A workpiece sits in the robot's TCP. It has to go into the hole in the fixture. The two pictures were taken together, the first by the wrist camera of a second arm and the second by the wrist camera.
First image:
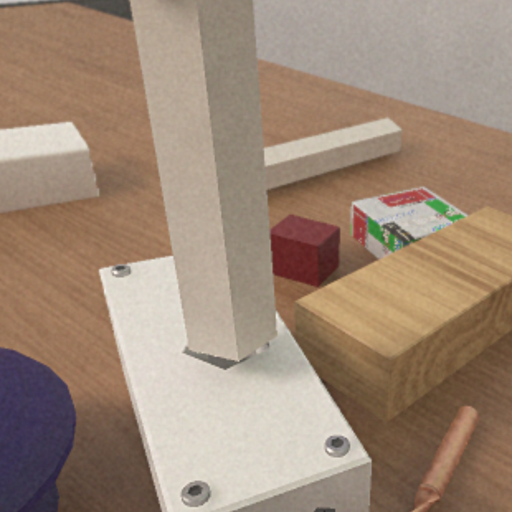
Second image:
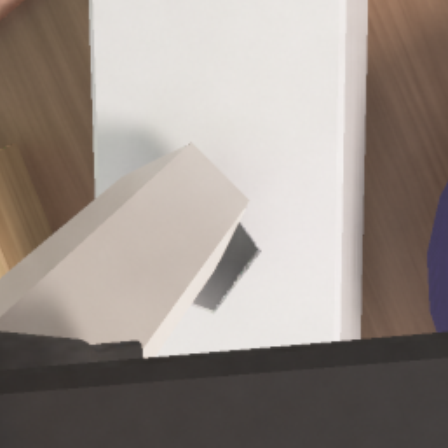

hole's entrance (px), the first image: (227, 341)
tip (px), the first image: (232, 336)
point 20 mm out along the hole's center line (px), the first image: (219, 273)
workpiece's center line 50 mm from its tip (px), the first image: (207, 126)
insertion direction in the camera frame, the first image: [-0.07, 0.82, 0.57]
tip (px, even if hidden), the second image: (183, 208)
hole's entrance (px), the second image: (191, 248)
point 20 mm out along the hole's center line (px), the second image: (161, 281)
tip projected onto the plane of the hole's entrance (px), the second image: (193, 199)
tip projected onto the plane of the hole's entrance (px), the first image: (235, 360)

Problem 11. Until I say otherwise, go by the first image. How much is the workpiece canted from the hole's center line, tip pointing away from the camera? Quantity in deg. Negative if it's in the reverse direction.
-2

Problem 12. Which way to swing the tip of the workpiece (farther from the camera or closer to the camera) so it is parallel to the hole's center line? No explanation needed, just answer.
farther

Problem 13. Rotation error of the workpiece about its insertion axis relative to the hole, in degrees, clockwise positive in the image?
-9

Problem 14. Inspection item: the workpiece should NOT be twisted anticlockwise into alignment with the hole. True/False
True

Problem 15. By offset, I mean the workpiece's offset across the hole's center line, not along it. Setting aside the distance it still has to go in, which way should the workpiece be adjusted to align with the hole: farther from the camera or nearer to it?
Farther

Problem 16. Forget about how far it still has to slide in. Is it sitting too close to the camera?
Yes

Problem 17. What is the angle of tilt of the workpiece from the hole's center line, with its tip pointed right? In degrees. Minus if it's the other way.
1
